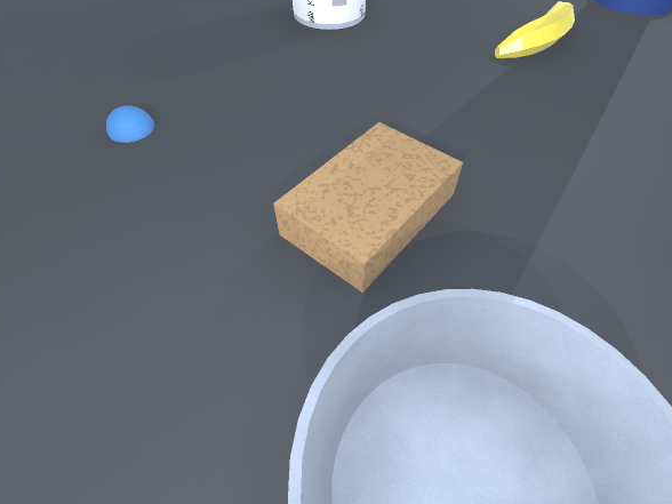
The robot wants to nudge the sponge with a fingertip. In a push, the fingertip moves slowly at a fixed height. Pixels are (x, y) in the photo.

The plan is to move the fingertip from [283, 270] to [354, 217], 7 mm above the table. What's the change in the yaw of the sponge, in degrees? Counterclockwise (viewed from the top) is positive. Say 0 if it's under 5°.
0

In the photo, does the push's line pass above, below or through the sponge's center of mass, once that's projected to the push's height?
Through it

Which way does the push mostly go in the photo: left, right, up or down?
right
